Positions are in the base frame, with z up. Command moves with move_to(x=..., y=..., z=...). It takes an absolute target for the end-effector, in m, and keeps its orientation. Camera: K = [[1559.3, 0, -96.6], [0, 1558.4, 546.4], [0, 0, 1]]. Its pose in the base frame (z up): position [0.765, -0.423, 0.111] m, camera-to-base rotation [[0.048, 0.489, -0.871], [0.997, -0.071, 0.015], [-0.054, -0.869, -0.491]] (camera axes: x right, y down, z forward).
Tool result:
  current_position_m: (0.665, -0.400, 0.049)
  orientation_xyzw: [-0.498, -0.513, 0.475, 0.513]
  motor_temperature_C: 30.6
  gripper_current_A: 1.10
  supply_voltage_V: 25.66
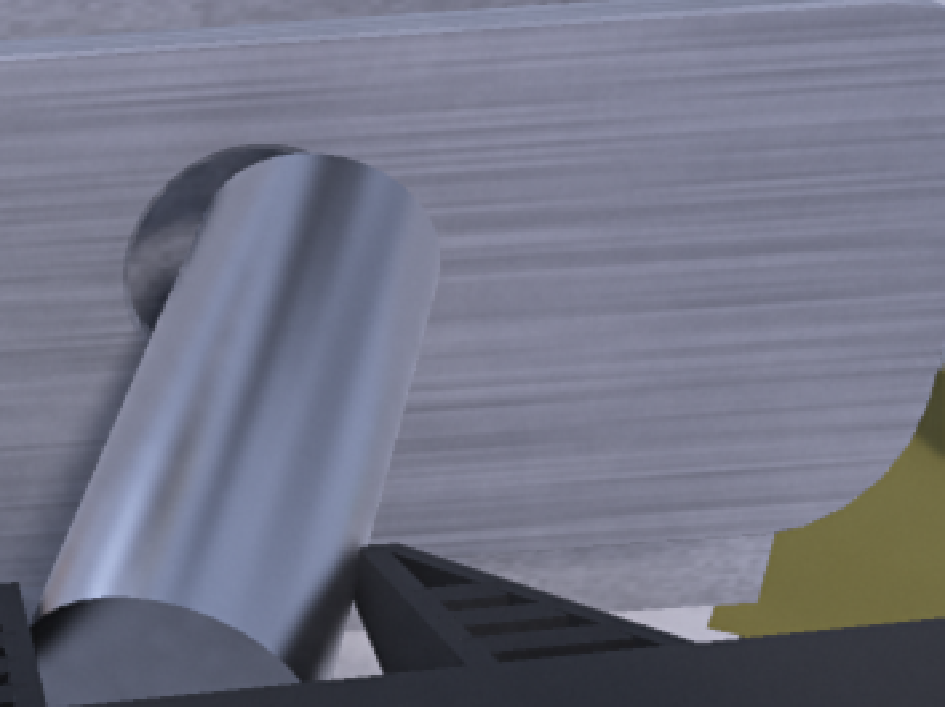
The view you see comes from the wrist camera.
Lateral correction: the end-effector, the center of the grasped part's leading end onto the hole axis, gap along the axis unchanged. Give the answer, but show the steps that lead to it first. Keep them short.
Now at (0.665, -0.400, 0.049)
Move by (0.000, -0.004, -0.004)
x: 0.665 + 0.000 = 0.665
y: -0.400 - 0.004 = -0.404
z: 0.049 - 0.004 = 0.045
=> move_to(x=0.665, y=-0.404, z=0.045)
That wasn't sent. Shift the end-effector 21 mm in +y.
move_to(x=0.665, y=-0.379, z=0.049)
